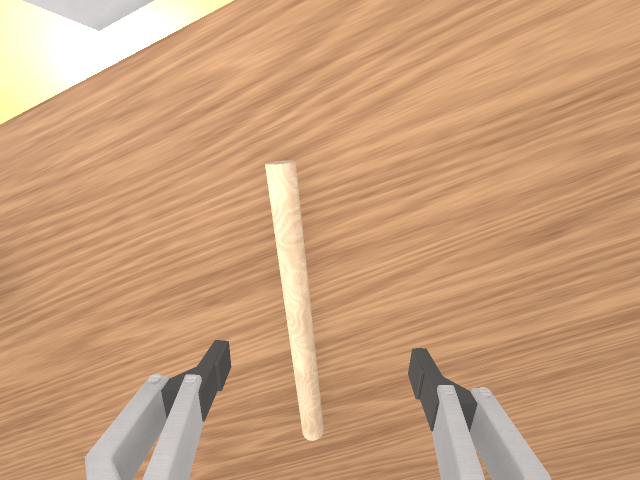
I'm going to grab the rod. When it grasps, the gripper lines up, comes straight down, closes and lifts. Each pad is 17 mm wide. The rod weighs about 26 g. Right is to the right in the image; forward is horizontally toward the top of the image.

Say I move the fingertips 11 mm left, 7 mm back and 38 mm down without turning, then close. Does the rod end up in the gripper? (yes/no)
no

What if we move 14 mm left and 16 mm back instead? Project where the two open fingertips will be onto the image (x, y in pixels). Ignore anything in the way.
(207, 377) and (380, 384)

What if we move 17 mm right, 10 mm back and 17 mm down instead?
(270, 348) and (430, 354)
